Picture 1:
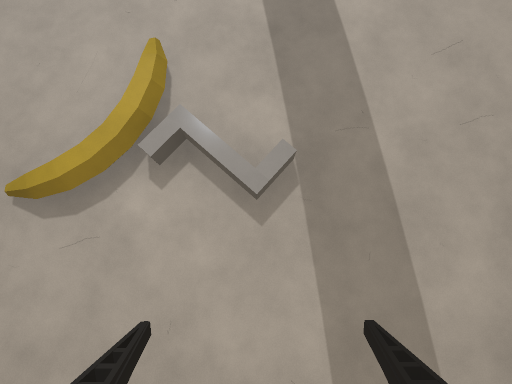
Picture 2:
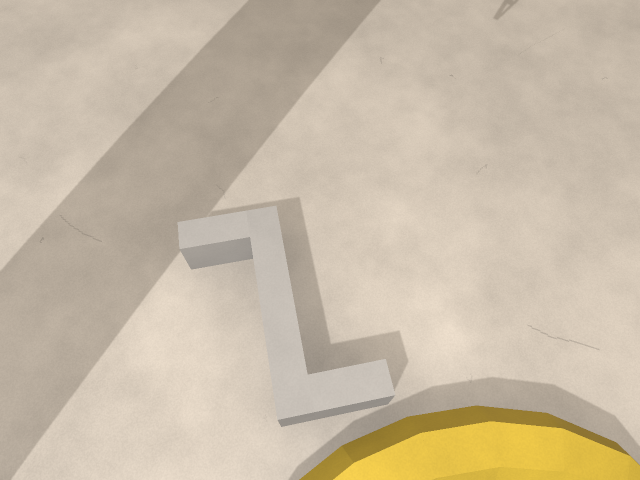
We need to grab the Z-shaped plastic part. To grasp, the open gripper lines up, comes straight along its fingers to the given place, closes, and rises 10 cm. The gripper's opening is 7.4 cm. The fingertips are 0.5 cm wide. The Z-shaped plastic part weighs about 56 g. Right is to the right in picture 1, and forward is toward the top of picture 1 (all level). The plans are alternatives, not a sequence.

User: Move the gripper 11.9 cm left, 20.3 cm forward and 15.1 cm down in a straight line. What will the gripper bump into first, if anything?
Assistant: The table

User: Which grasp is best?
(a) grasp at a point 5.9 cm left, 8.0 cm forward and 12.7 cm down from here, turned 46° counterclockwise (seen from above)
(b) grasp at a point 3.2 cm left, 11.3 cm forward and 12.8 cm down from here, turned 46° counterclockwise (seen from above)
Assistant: (b)

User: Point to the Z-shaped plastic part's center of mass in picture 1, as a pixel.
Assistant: [218, 152]

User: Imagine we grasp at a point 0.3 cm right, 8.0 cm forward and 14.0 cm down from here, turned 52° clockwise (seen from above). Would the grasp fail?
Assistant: Yes.

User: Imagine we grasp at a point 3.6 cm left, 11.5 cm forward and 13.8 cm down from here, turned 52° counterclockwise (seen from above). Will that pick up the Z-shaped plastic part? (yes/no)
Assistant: yes

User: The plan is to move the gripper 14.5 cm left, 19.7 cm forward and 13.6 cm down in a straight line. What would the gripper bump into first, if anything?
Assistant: The banana

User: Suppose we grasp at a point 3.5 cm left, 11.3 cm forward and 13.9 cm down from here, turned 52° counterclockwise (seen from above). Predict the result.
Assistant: It's held firmly, and lifts cleanly.

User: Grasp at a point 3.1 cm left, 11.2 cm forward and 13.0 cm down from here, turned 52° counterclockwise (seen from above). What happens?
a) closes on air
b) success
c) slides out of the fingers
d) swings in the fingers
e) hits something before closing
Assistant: b
